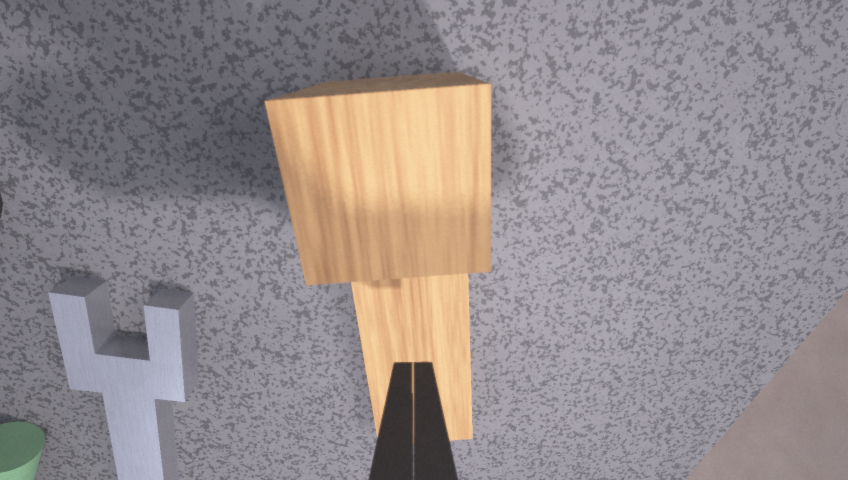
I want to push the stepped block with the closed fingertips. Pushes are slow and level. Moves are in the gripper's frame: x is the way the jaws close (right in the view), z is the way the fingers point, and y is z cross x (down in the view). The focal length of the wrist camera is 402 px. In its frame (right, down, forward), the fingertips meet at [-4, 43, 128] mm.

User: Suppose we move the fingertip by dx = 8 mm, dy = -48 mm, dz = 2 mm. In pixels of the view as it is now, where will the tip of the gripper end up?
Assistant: [443, 237]

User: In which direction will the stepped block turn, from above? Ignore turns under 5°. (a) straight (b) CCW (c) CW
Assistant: a

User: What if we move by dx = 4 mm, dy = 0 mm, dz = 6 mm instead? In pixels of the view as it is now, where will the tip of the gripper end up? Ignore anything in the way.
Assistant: [425, 361]

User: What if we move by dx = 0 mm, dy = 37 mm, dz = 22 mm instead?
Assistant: [413, 399]

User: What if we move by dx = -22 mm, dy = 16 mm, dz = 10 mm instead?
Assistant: [351, 388]

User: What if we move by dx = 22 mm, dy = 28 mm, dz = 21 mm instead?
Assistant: [468, 385]

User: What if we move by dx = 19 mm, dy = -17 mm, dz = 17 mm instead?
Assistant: [470, 297]

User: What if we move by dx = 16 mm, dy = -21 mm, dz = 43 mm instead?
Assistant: [453, 252]

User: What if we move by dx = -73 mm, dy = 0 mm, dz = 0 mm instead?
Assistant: [180, 377]
